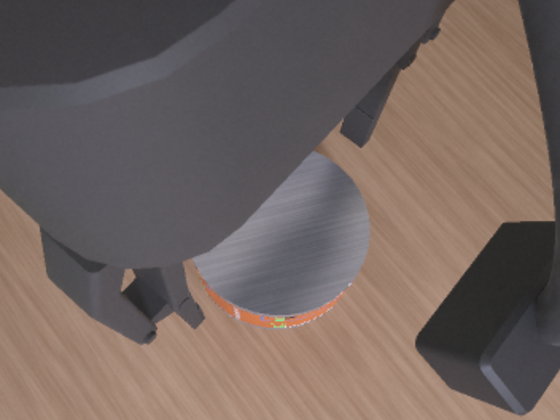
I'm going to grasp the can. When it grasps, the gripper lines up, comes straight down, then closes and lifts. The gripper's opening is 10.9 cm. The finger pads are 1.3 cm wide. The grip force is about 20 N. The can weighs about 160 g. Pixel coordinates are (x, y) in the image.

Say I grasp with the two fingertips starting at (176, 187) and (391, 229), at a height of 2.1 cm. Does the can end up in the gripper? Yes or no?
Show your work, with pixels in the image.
Way in: clear.
The fingers overlap it by 1.4 cm from their tips.
Width at the pads: 8.2 cm
Once gripped, the pads press on it about 10° from head-on.
Weight: about 160 g
Center of mass: (276, 239), 1.5 cm horizontally from the middle of where it's gripped
The pads can hold that.
Answer: Yes
